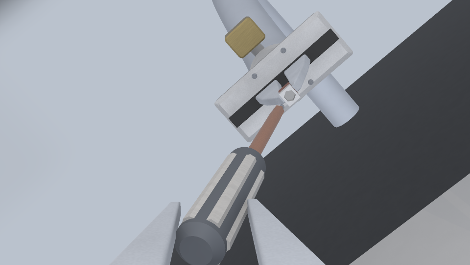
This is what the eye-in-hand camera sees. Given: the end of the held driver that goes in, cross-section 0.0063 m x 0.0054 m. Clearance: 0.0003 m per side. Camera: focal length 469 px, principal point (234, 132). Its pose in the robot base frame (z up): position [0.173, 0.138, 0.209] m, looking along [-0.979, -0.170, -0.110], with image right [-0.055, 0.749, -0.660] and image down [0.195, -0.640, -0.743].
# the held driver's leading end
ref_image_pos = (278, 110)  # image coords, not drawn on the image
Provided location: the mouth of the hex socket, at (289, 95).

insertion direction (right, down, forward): [0.07, -0.18, 0.98]
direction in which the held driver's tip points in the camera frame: [0.27, -0.35, 0.90]
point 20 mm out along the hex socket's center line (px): (291, 99)
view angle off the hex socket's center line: 6 deg

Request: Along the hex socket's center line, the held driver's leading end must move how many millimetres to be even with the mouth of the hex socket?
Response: Unclear when looking along the axis: roughly 15 to 44 mm. A look from the side would help.
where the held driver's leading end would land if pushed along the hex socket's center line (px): (278, 105)
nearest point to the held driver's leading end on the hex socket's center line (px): (291, 99)

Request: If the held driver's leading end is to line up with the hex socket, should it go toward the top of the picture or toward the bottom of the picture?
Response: up

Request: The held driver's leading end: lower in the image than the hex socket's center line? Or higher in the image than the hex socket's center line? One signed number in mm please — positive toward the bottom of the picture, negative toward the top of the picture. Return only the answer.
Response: 6

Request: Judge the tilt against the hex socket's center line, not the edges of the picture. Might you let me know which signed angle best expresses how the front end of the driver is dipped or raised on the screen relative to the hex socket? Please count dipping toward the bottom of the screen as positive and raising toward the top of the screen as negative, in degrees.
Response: -11°

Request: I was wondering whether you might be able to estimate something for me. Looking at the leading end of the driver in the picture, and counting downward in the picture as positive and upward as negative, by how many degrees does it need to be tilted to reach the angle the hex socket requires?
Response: +11°

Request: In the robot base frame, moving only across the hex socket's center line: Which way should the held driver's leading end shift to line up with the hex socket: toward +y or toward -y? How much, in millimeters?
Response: 9 mm +y

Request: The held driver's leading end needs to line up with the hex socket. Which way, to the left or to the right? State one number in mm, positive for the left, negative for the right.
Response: -7

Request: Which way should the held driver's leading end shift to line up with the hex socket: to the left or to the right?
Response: right

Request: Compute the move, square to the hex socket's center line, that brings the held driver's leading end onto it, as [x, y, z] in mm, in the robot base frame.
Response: [0.0, 9.0, 0.0]

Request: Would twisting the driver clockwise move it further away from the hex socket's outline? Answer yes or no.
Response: Yes

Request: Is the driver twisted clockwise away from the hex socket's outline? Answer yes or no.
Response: Yes

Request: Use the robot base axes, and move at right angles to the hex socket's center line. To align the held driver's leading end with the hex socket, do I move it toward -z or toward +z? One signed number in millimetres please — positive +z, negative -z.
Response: 0

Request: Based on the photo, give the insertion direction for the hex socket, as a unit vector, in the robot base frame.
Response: [-1.00, 0.00, -0.02]

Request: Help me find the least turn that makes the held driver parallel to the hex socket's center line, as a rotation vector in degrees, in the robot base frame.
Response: [0, 0, 16]
